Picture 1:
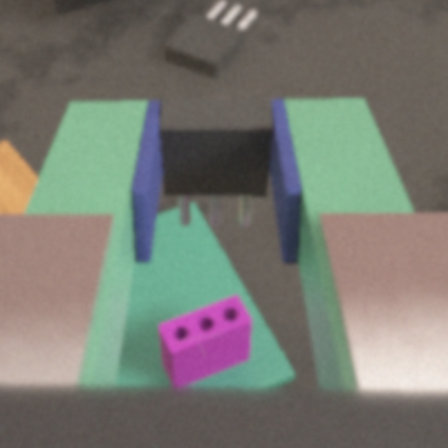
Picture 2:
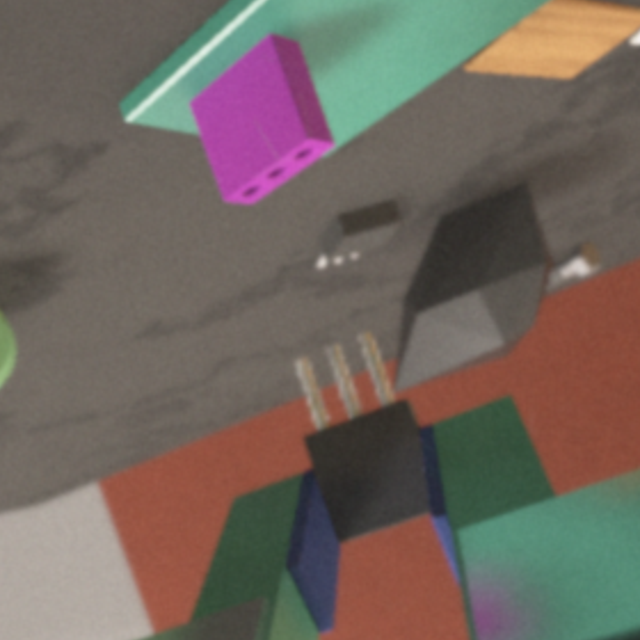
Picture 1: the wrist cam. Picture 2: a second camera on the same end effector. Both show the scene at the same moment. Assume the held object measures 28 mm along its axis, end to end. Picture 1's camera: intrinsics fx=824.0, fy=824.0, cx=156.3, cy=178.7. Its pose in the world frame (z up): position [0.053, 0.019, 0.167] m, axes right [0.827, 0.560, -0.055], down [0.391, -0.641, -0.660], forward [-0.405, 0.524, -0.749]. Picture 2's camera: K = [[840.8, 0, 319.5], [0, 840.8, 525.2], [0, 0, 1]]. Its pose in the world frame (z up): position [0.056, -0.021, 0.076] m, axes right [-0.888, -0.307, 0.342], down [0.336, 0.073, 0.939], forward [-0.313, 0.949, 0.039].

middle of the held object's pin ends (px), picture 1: (214, 221)
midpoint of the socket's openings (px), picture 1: (205, 323)
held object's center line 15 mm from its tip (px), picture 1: (215, 167)
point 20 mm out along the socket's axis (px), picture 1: (204, 261)
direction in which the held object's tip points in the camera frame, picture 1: [0.05, 0.61, 0.79]
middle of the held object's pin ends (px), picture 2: (332, 347)
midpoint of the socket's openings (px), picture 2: (278, 173)
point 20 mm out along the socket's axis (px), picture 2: (327, 308)
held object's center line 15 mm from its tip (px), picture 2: (365, 443)
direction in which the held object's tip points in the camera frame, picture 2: [-0.32, -0.95, 0.03]
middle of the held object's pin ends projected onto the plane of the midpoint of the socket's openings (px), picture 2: (275, 188)
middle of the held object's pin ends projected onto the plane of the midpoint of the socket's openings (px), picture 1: (215, 300)
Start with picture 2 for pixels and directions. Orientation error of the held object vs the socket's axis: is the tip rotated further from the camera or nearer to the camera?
further
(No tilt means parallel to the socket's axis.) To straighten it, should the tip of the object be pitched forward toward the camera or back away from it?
The tip should be pitched forward toward the camera.
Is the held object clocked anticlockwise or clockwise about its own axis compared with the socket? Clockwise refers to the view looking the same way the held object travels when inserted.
clockwise
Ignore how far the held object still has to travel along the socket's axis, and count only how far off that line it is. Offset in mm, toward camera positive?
-5 mm
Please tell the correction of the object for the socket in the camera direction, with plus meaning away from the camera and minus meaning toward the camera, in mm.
-5 mm
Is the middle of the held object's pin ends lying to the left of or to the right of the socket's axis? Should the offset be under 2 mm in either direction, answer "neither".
neither
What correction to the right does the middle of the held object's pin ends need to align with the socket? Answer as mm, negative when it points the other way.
+1
